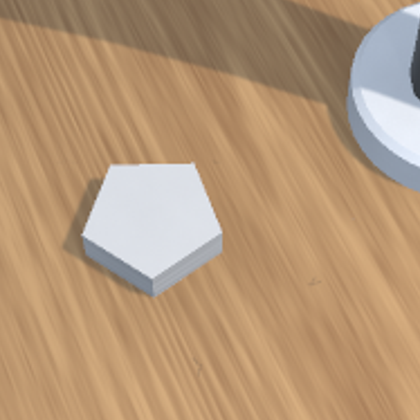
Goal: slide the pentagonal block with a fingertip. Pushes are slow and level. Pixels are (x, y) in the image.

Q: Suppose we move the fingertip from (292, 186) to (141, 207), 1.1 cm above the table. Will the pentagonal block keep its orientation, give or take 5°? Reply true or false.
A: false
